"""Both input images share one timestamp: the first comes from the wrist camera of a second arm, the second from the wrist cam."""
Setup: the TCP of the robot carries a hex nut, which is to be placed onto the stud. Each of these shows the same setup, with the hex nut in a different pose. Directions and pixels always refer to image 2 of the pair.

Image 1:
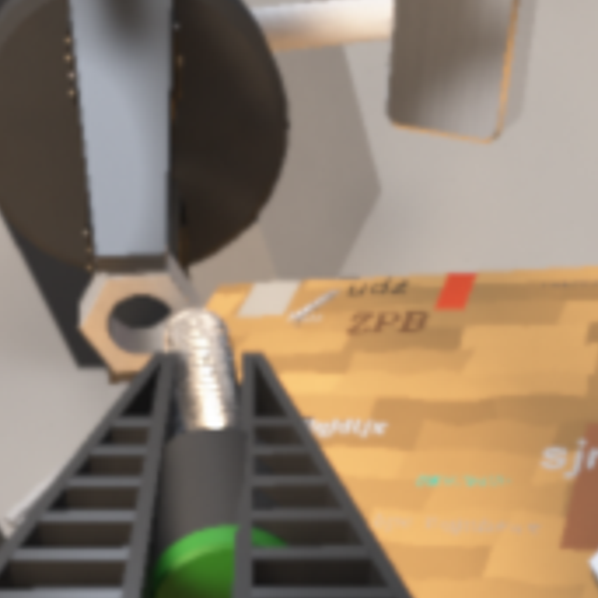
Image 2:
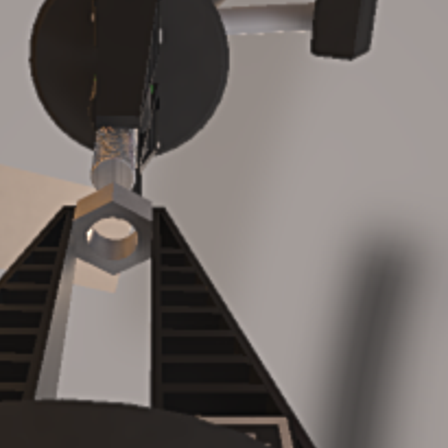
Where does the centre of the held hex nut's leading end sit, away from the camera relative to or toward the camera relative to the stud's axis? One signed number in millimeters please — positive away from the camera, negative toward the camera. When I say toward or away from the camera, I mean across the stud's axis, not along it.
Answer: 9.5
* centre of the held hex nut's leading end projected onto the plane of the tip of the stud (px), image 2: [115, 210]
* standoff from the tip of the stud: 4.5 mm

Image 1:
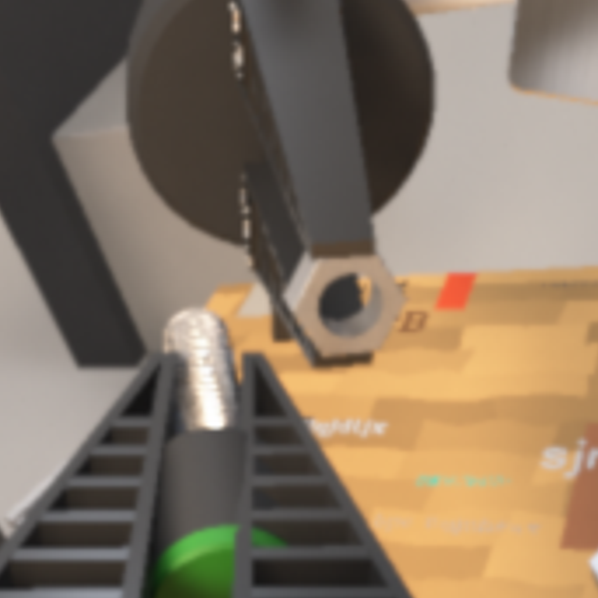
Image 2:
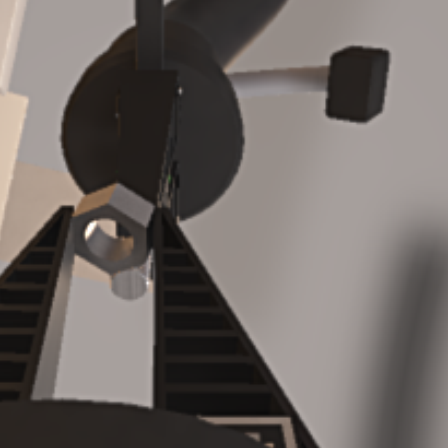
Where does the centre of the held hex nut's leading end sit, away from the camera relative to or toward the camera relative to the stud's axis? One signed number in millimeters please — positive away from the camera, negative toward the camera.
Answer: -28.7
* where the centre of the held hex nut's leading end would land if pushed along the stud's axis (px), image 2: [122, 200]
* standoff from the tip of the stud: 10.2 mm
